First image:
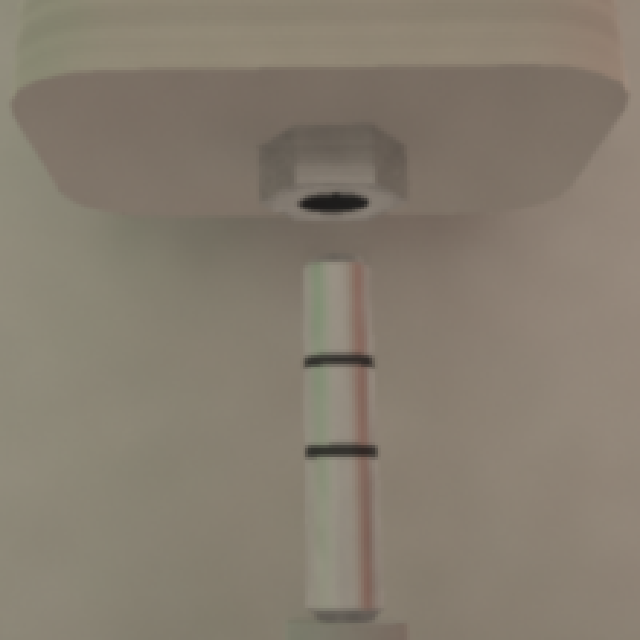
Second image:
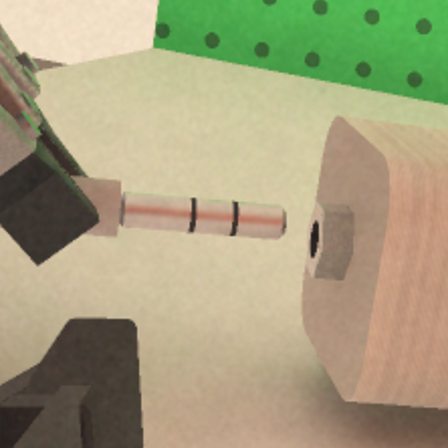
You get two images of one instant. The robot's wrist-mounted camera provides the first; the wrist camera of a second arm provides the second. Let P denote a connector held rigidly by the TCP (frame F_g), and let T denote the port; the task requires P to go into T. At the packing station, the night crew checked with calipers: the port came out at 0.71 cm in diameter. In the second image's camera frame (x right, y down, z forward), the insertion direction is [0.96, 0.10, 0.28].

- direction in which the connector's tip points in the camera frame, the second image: [0.96, 0.07, 0.27]
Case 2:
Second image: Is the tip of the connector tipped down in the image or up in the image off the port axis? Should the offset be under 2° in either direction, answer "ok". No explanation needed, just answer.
ok
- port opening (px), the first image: (333, 202)
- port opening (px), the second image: (314, 239)
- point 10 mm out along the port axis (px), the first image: (336, 306)
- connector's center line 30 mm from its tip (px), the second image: (118, 208)
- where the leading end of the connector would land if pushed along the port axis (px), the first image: (334, 195)
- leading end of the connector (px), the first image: (335, 258)
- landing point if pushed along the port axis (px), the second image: (316, 226)
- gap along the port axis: 6.1 mm
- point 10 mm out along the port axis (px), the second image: (261, 233)
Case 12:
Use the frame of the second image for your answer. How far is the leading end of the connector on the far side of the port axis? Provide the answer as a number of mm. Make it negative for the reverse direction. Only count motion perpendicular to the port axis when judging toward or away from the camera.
-0.6
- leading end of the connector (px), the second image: (284, 223)
